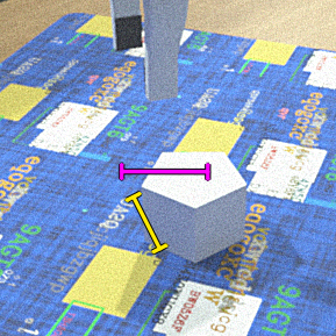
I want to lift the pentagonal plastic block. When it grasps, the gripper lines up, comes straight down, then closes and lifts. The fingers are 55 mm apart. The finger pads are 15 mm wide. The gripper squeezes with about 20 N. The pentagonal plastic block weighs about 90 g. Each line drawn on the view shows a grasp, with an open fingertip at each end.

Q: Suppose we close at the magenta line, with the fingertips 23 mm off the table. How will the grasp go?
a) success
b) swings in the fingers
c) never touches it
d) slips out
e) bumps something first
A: e
